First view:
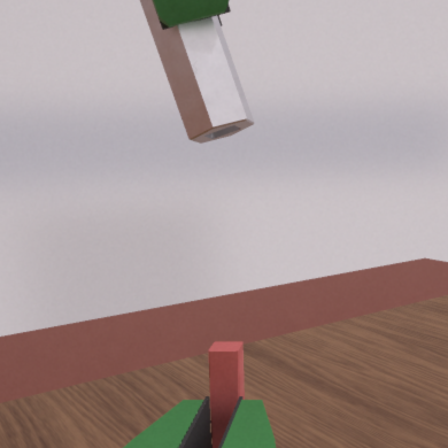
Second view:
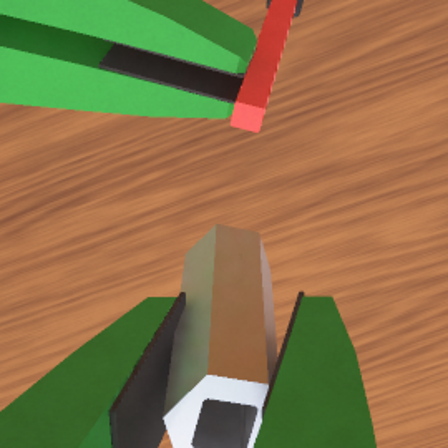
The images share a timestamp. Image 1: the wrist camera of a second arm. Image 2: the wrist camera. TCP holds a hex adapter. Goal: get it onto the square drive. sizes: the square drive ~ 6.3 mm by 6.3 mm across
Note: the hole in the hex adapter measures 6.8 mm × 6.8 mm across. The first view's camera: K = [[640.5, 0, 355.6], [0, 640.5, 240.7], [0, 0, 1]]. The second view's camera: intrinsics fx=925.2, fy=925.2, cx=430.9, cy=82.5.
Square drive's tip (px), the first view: (226, 346)
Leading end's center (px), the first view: (223, 132)
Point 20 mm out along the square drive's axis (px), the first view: (222, 254)
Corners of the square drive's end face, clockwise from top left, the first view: (214, 341), (243, 341), (238, 351), (207, 351)
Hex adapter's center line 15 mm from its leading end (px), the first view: (199, 64)
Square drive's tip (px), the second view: (247, 117)
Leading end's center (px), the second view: (228, 261)
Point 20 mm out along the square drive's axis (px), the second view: (229, 171)
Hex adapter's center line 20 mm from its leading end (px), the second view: (227, 314)
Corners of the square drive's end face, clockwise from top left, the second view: (235, 101), (264, 108), (258, 132), (229, 125)
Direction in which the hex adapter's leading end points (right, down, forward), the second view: [-0.20, -0.22, 0.96]
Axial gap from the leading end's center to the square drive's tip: 45 mm
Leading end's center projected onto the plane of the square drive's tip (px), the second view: (268, 122)
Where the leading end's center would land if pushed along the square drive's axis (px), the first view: (229, 339)
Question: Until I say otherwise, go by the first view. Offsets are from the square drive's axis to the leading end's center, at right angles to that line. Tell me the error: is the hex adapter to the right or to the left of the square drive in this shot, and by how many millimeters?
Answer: To the right, 1 millimeter
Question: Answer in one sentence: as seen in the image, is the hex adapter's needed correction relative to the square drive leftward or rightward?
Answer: Its needed correction is leftward.
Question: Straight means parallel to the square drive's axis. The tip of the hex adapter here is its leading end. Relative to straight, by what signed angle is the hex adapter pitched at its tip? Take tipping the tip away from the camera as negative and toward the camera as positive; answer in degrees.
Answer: +10°
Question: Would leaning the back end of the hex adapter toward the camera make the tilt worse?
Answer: No
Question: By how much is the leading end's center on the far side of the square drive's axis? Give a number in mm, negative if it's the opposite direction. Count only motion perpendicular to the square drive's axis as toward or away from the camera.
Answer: 4
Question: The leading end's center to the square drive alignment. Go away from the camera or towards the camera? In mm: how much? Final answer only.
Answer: 4 mm towards
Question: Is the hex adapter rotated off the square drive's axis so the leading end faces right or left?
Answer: Right
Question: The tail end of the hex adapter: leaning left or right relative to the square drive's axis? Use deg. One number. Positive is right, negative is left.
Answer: -17
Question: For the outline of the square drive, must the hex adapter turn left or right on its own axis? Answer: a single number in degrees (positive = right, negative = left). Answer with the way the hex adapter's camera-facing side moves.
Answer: 2
